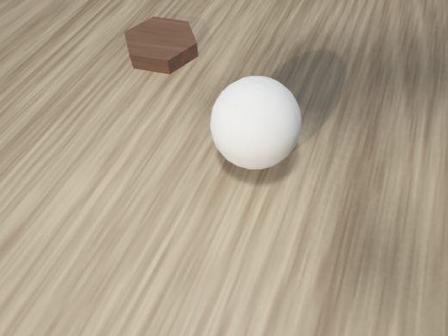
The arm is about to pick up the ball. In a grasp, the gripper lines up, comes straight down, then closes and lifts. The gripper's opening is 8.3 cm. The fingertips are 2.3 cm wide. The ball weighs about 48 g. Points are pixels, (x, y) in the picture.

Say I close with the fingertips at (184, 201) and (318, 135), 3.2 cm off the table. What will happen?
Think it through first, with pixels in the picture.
Way in: clear.
The fingers overlap it by 1.3 cm from their tips.
They only catch its edge, so the first finger pushes it aside.
Answer: A finger catches its edge, and pushes it aside.
